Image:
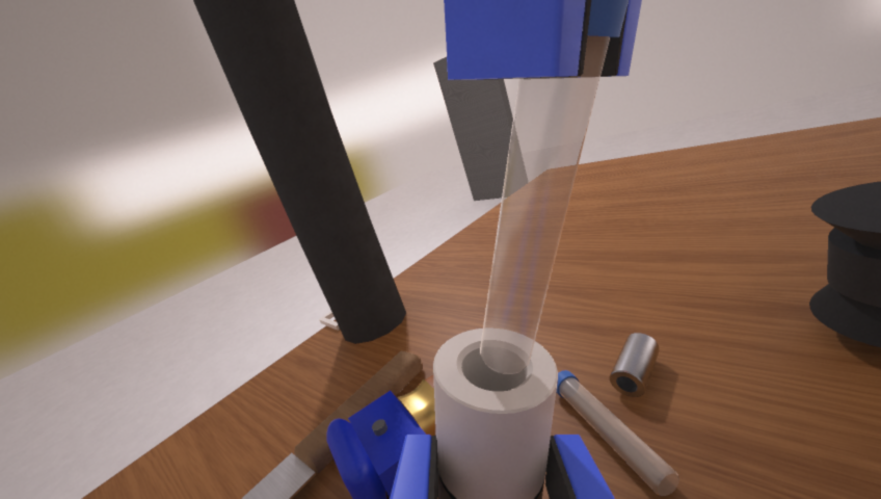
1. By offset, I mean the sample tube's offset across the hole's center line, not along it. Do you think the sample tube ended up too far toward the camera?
Yes
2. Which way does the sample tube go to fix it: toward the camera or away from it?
Away from the camera, 1.0 mm.
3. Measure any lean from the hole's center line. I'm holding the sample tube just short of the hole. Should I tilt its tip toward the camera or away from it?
Toward the camera.
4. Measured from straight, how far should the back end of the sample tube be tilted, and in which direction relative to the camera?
7°, away from the camera
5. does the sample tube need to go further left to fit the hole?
yes
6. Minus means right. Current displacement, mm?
-2.0 mm
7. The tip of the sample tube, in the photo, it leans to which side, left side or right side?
left
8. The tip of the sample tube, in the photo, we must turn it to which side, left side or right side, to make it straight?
right
